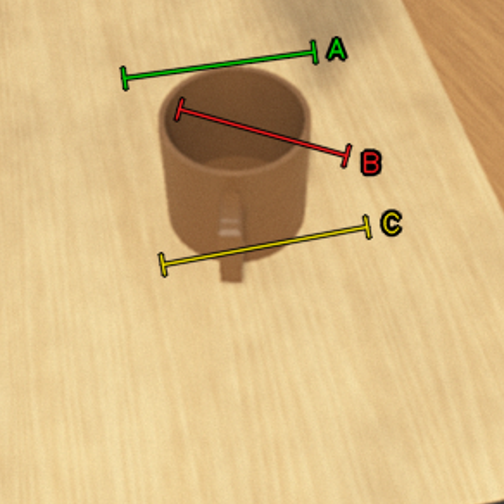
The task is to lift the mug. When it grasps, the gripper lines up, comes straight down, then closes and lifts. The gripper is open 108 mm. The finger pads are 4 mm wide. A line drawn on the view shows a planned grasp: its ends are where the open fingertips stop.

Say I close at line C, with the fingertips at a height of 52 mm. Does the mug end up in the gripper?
No
